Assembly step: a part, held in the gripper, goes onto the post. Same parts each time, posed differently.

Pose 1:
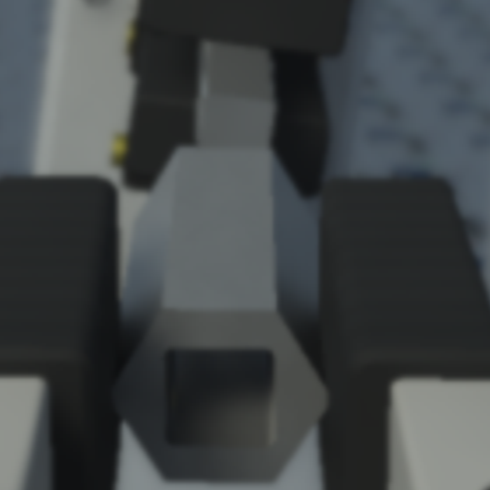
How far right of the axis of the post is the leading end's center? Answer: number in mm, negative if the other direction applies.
-1.0
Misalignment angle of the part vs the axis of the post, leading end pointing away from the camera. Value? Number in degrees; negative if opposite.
-2
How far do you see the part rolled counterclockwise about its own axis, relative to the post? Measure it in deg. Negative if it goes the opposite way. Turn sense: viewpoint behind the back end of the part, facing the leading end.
8
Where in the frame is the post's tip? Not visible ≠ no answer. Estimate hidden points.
(235, 131)
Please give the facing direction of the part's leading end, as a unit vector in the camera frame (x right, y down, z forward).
[0.04, -0.25, 0.97]

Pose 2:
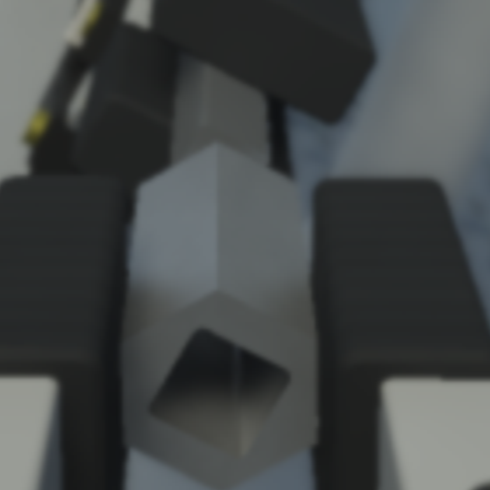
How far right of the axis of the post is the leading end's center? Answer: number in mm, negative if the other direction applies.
0.0
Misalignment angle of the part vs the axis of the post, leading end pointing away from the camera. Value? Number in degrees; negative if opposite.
0
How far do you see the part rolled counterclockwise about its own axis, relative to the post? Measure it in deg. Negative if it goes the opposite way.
0
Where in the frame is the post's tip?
(219, 172)
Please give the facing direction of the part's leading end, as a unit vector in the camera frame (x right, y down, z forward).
[0.02, -0.22, 0.98]

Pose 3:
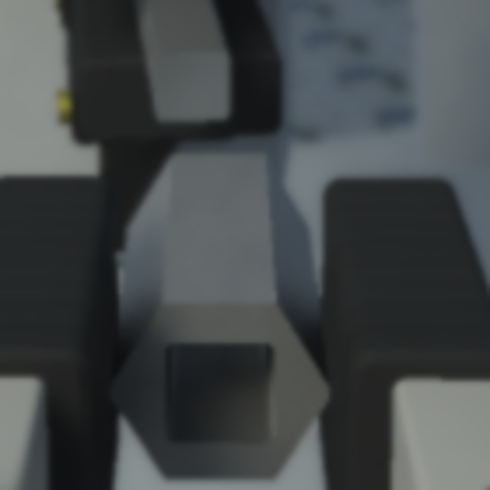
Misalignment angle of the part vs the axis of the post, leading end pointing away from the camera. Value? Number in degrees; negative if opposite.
5
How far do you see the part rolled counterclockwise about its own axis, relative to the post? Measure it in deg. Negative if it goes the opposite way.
0
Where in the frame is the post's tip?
(192, 86)
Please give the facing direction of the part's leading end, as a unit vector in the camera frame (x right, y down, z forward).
[0.02, -0.22, 0.98]

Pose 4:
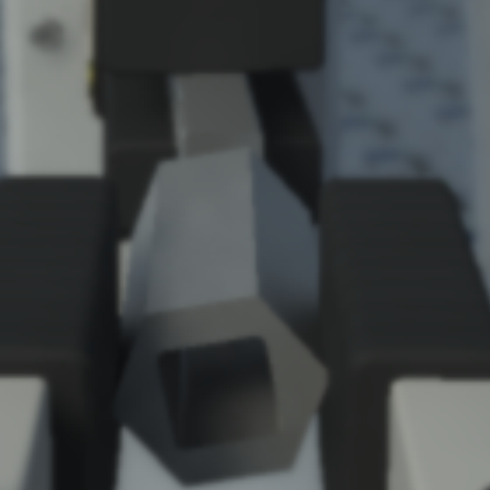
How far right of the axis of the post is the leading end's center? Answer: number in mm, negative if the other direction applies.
-1.2
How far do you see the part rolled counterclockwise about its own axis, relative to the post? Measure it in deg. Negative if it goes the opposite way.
11
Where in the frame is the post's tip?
(223, 169)
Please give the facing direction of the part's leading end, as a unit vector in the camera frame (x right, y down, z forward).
[0.02, -0.22, 0.98]

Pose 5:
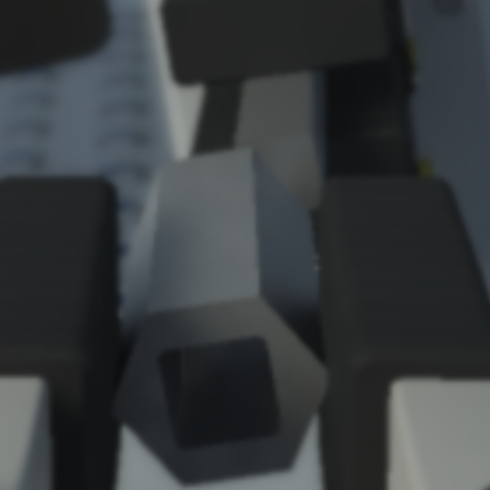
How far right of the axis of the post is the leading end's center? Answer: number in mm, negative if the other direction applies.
-4.2
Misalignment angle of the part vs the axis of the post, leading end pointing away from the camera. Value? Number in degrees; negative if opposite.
1
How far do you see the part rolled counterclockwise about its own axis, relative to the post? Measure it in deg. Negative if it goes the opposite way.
1
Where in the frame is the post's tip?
(279, 176)
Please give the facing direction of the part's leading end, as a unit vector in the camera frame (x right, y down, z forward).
[0.02, -0.22, 0.98]

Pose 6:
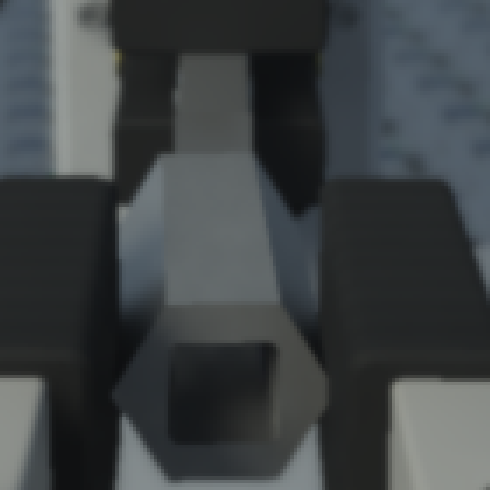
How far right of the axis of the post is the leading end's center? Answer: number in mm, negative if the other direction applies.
-0.4
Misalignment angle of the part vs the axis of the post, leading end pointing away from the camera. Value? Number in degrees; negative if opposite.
0
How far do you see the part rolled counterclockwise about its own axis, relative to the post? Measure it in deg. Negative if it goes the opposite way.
0
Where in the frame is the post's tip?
(213, 147)
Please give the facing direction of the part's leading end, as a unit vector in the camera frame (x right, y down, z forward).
[-0.03, -0.22, 0.98]

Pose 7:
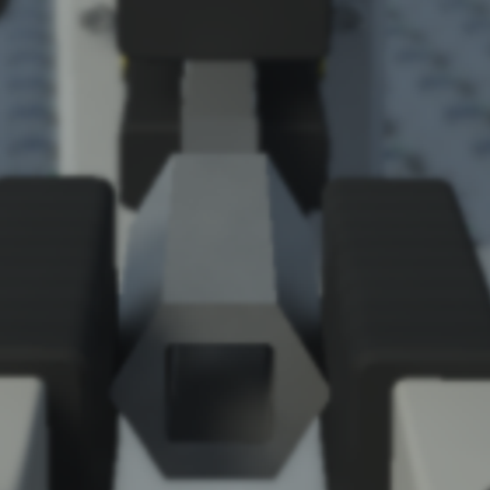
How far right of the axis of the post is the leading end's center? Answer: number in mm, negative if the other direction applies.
0.0
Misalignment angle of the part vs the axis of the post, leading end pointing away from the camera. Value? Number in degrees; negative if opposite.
0
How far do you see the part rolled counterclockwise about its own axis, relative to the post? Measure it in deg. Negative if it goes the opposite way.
0
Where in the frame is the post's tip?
(219, 152)
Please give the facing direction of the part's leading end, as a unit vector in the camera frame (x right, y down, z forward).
[0.02, -0.22, 0.98]

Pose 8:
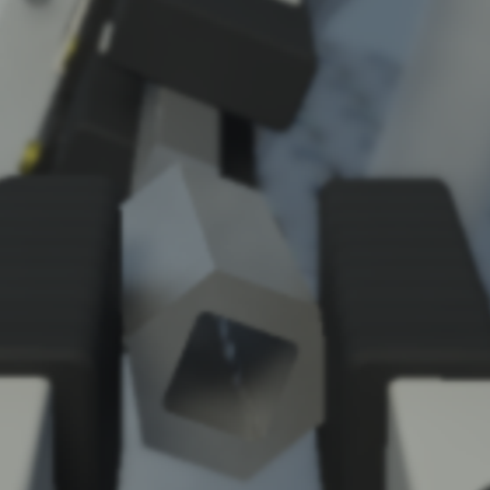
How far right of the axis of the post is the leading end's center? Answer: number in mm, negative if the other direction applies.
1.5
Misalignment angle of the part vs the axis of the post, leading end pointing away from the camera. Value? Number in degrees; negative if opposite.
7
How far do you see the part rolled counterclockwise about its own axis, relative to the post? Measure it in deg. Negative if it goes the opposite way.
0
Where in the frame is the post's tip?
(174, 187)
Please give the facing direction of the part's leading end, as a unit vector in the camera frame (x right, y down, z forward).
[-0.10, -0.11, 0.99]
